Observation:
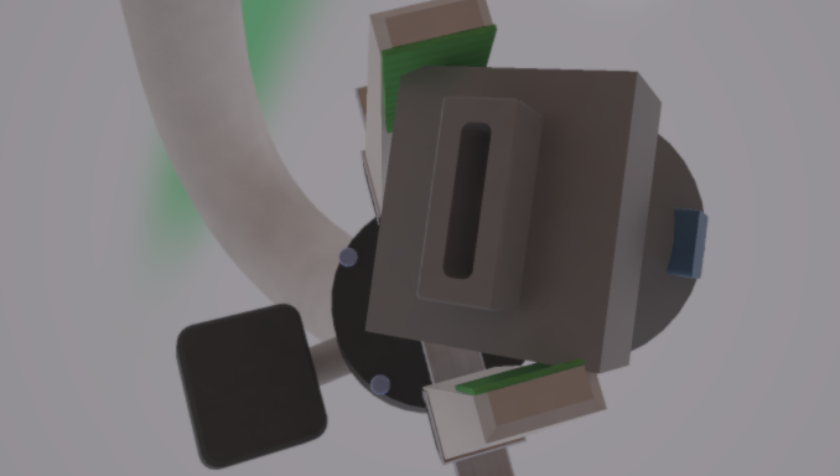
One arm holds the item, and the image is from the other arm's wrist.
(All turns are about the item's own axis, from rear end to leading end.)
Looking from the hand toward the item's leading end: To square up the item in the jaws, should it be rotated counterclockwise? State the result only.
no
